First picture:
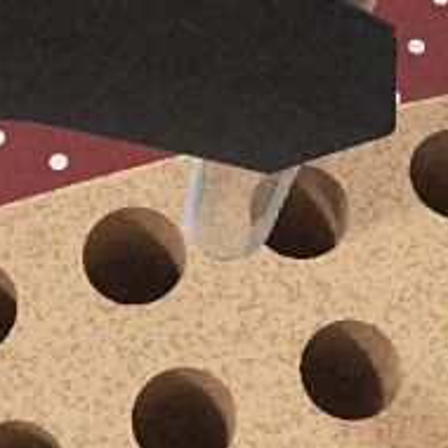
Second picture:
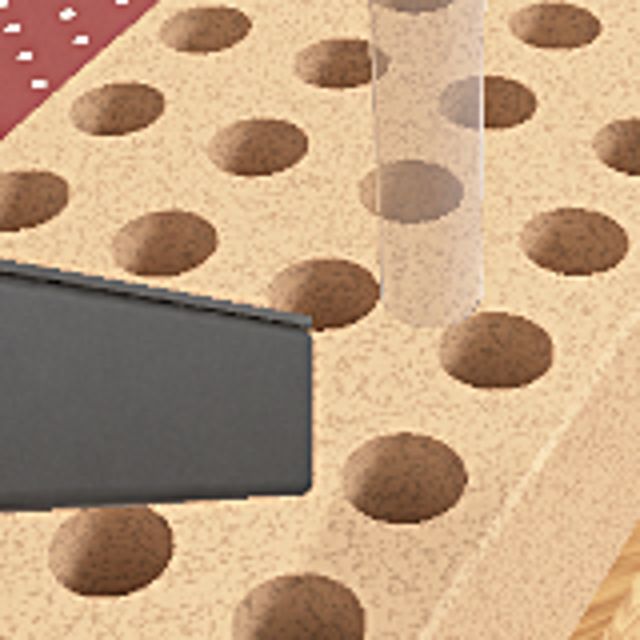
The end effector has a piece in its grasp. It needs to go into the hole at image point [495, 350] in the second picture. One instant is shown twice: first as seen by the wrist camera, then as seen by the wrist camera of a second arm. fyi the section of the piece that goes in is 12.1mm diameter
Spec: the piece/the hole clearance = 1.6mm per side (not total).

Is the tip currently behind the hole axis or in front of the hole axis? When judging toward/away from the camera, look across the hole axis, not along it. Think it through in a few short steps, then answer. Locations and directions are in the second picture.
The second picture: tip at [431, 299], hole at [495, 350]
The first picture: tip at [227, 220], hole at [134, 255]
Let g be the gap along the axis, d the offset away from the second picture's camera, and s the offset to the right in the second picture
s ≈ -8.0 mm
In the second picture it looks 6.0 mm out along the axis: 0.74 g + 0.67 d + 0.02 s = 6.0
In the first picture it looks 5.6 mm out along the axis: 0.29 g - 0.69 d + 0.66 s = 5.6
Solving: g = 16.4 mm, d = -8.9 mm
=> In front
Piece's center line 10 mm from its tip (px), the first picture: [235, 196]
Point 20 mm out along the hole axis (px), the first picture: [138, 212]
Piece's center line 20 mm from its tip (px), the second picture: [429, 165]
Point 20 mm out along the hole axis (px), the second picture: [498, 229]
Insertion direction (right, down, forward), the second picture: [0.04, 0.60, 0.80]
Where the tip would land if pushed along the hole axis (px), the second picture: [432, 397]
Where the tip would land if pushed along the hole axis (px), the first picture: [216, 254]
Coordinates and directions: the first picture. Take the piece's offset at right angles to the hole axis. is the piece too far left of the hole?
no
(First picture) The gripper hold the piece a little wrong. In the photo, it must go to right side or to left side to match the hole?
Left side
